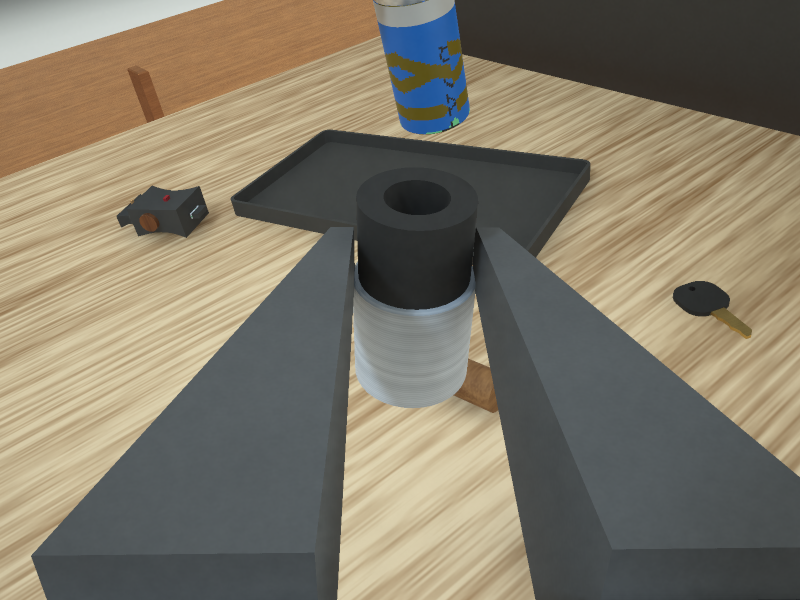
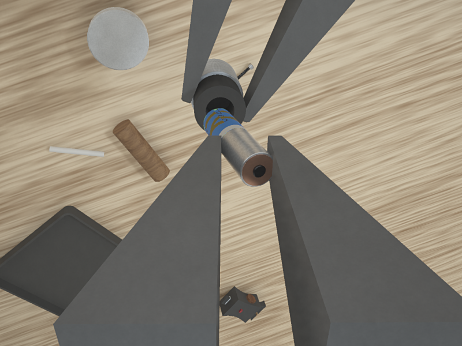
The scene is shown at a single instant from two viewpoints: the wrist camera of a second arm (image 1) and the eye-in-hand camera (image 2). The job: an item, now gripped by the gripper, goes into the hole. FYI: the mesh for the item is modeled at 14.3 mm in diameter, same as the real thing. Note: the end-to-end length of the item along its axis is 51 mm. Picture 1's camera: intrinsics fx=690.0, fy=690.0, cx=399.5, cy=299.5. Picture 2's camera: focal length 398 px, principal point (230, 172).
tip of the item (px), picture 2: (217, 122)
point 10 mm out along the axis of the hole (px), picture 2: (221, 118)
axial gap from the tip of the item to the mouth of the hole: 19.0 mm
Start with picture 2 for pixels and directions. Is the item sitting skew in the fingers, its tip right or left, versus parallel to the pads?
left
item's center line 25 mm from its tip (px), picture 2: (235, 143)
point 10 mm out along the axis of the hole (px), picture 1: (418, 155)
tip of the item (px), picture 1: (434, 116)
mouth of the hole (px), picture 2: (220, 111)
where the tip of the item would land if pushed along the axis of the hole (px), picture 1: (430, 197)
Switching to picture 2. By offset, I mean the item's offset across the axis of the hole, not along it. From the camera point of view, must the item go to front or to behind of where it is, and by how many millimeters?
To behind, 1.8 mm
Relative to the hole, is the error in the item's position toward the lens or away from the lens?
Toward the lens
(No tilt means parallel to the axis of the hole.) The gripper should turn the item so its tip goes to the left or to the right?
So the tip goes to the right.
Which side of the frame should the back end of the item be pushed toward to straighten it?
Left
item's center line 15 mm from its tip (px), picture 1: (421, 45)
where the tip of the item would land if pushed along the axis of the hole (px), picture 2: (215, 108)
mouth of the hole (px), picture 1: (417, 196)
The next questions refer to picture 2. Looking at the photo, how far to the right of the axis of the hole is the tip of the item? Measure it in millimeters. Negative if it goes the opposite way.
-2.3
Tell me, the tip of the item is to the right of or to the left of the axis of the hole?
left
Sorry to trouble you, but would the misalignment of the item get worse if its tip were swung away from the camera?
No
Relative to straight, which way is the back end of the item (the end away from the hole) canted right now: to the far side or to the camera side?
Far side
